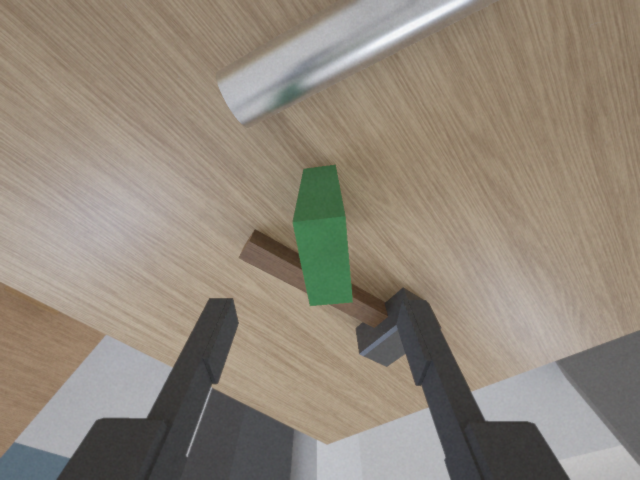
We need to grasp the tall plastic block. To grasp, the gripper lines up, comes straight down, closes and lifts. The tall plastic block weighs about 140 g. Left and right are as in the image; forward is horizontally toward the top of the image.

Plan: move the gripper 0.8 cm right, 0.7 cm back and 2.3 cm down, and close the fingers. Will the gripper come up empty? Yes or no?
Yes
